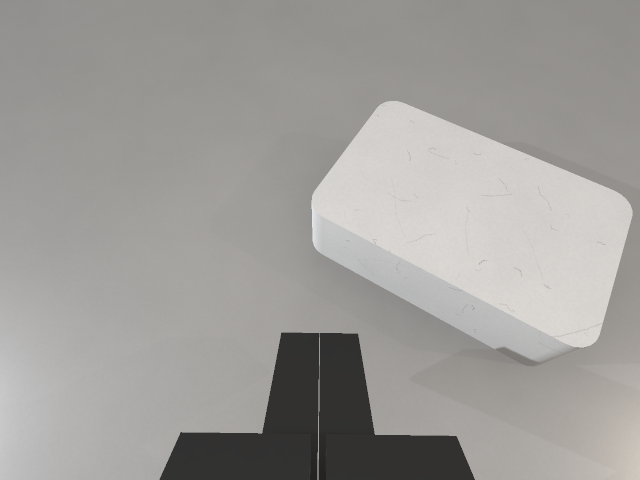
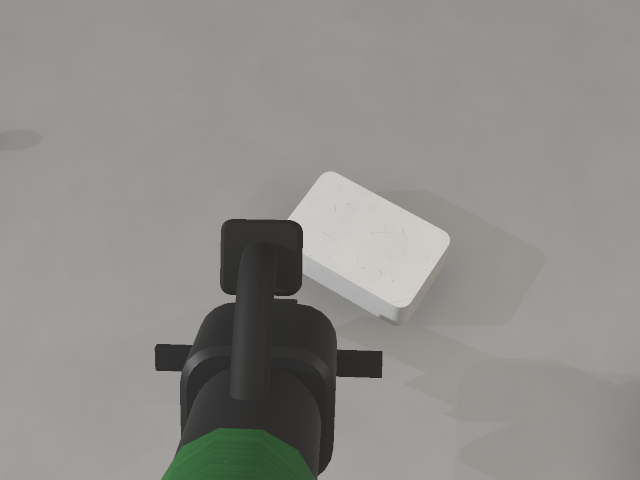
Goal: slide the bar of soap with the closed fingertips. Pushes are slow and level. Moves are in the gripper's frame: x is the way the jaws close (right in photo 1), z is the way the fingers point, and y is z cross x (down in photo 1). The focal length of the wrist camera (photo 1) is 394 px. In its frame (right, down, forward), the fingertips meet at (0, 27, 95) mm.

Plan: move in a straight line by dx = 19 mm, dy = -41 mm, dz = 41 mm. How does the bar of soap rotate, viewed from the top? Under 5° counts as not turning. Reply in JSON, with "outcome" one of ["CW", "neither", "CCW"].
{"outcome": "CW"}
